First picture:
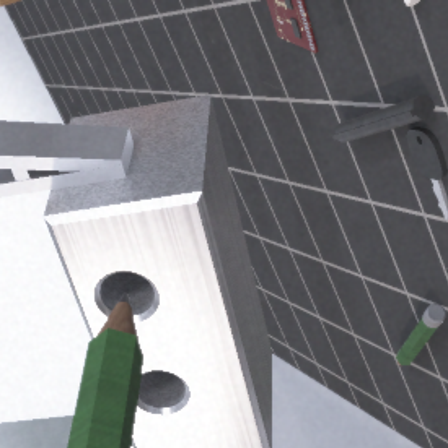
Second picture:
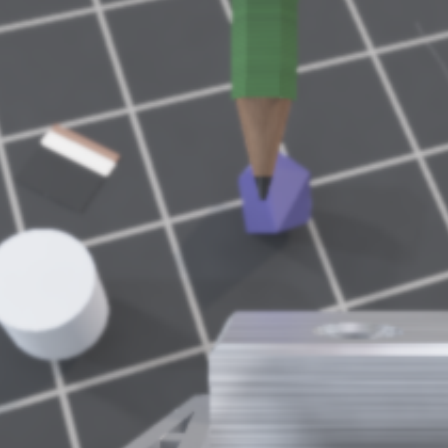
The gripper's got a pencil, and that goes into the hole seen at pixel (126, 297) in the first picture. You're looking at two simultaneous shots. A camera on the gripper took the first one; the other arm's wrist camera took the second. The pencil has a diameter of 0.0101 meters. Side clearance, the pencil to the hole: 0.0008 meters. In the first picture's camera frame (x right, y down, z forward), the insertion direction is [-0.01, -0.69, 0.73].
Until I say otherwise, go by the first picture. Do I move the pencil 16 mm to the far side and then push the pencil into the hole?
Yes. It's already straight, so go ahead.
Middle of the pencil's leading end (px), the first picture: (125, 295)
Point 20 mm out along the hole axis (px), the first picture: (116, 358)
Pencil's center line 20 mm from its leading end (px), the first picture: (113, 366)
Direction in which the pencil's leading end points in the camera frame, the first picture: [0.00, -0.70, 0.72]
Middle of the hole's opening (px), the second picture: (357, 330)
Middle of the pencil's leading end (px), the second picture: (263, 200)
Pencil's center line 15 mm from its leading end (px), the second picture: (263, 103)
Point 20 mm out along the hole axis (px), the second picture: (359, 199)
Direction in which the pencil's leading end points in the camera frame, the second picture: [-0.01, 0.99, 0.14]
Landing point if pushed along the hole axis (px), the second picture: (263, 324)
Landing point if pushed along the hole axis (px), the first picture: (135, 236)
